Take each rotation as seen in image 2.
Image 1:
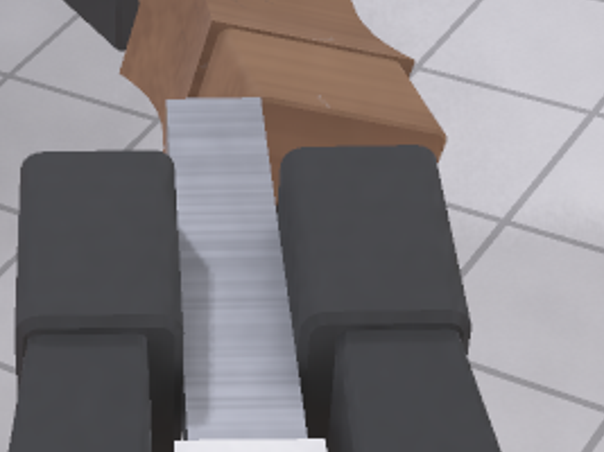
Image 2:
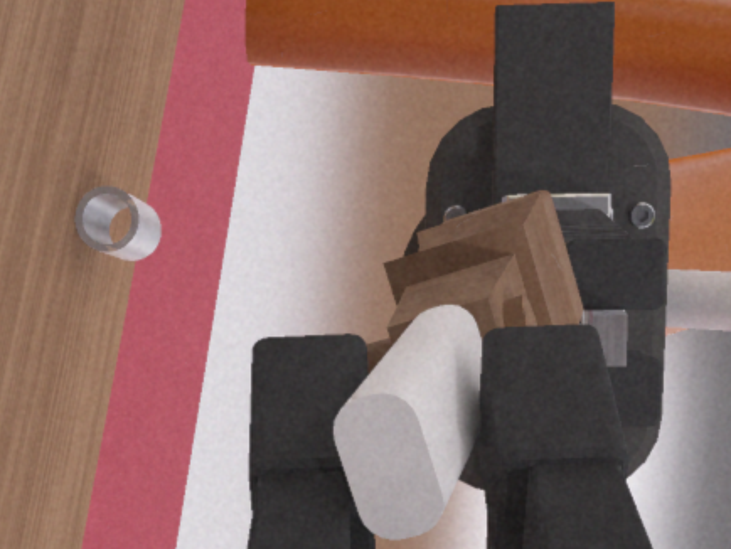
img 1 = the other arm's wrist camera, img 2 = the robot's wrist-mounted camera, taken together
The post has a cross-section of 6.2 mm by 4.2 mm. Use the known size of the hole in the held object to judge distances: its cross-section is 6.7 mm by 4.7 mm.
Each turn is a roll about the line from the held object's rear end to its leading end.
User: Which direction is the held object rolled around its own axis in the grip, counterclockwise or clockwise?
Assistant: Counterclockwise
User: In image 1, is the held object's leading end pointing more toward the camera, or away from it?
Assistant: Toward
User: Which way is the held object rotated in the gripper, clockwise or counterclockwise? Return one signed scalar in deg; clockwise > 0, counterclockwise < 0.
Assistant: -17
